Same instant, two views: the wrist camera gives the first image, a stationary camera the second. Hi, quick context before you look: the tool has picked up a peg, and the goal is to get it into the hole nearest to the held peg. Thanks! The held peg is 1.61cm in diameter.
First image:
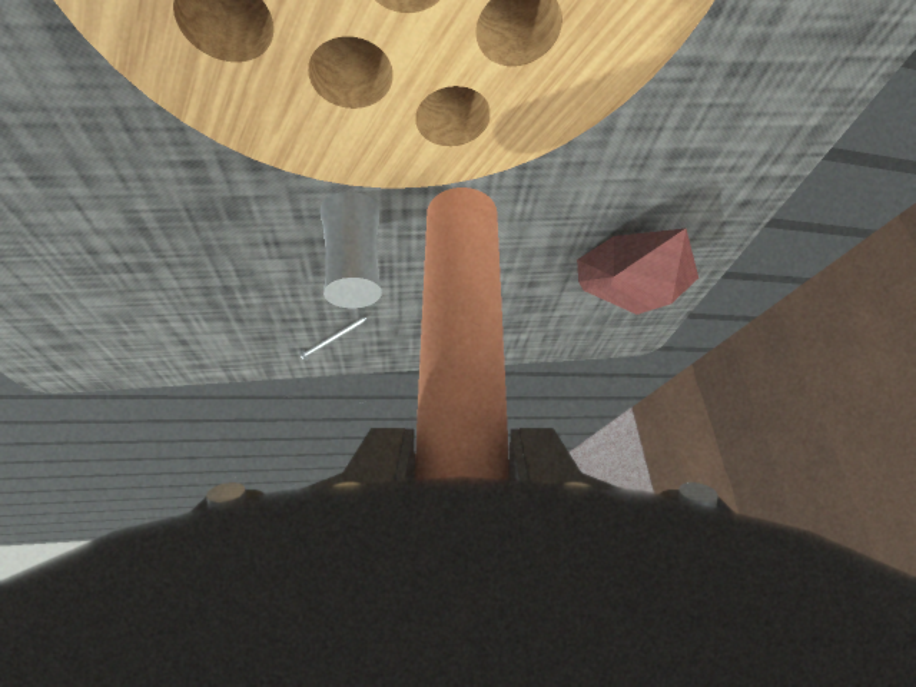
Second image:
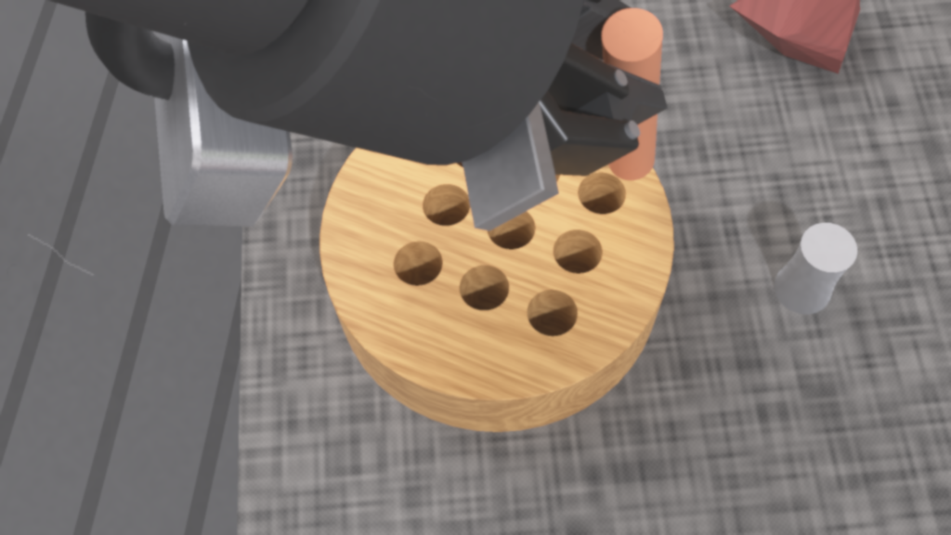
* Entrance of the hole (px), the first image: x=453, y=117
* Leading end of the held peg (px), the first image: x=462, y=214
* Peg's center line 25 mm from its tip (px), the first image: x=462, y=300
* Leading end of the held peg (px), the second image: x=631, y=159
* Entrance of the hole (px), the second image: x=601, y=193
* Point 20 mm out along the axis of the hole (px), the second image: x=606, y=164
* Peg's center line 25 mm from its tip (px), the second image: x=631, y=128
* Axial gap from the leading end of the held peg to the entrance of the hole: 22 mm
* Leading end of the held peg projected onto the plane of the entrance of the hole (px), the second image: x=624, y=190
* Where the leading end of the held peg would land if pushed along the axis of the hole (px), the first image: x=452, y=144
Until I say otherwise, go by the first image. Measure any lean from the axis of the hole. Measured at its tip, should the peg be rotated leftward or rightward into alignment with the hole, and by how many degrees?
Leftward, 5.6°
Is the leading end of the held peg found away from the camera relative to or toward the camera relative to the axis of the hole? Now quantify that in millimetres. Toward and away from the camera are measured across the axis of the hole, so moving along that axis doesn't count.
Away, 8 mm
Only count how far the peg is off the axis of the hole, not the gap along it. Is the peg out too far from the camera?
Yes
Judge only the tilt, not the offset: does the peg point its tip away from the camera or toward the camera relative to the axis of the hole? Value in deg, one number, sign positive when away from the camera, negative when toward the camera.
8.3
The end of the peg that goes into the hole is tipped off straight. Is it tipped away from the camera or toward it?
away
